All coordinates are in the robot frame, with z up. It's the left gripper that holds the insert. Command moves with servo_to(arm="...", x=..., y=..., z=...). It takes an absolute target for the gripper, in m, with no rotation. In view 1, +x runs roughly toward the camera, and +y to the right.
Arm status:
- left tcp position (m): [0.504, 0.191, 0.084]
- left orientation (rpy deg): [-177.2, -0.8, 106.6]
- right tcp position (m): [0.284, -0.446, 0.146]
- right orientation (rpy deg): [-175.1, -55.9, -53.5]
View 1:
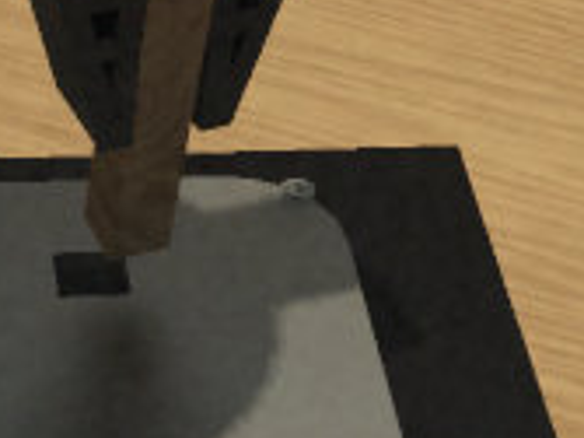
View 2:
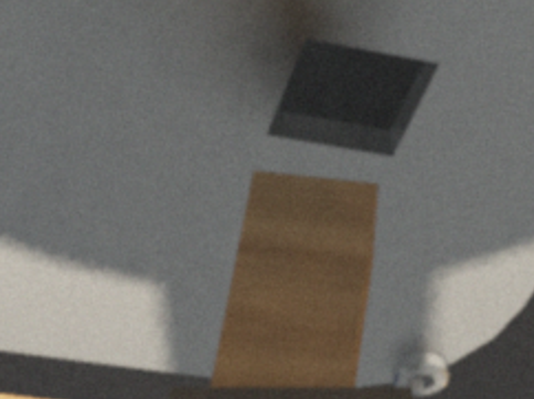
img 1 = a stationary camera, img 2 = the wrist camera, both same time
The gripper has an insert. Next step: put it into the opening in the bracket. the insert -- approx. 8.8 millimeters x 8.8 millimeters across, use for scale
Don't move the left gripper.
servo_to(arm="left", x=0.504, y=0.191, z=0.084)
